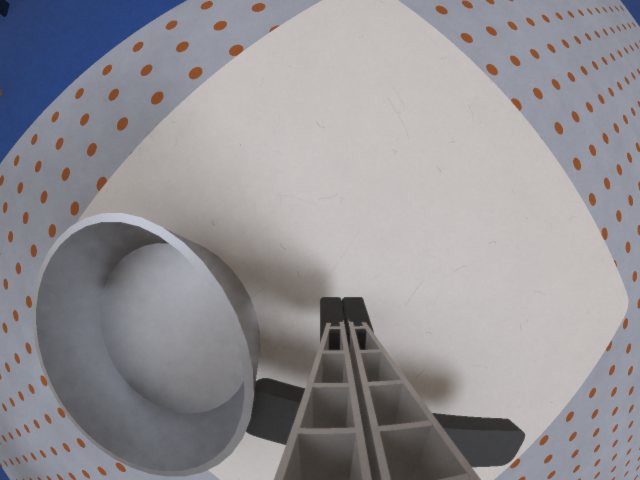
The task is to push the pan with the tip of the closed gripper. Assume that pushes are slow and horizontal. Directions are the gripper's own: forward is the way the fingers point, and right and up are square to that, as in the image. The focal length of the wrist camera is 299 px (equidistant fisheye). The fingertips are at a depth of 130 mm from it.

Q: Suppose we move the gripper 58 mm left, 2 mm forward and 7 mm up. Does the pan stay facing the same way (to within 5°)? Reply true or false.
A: false

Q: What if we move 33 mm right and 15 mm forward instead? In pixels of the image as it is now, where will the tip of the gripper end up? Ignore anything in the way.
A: (403, 301)
